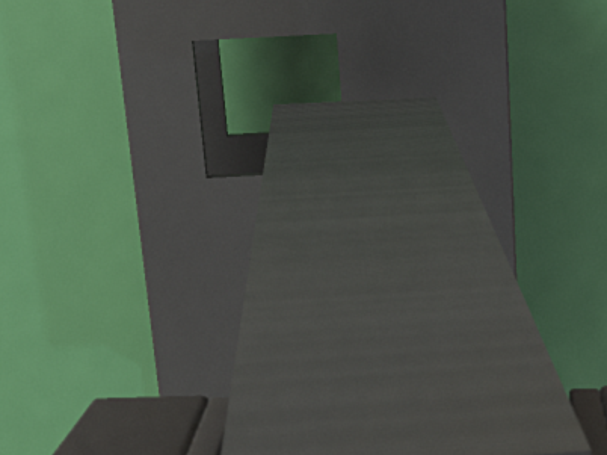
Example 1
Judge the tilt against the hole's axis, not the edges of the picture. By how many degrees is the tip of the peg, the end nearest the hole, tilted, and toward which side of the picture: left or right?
3° to the left

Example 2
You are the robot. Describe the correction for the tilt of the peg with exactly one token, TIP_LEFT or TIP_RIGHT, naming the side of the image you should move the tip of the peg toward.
TIP_RIGHT

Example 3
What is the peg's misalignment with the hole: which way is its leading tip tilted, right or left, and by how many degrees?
Left, 3 degrees

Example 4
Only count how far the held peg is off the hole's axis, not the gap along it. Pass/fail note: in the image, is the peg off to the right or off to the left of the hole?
Off to the right

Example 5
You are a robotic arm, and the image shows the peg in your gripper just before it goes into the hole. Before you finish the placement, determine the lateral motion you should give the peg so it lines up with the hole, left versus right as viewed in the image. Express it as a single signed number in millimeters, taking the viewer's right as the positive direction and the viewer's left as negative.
-15.0 mm

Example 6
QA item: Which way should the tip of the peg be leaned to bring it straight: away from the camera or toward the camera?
The tip should be leaned 5° toward the camera.
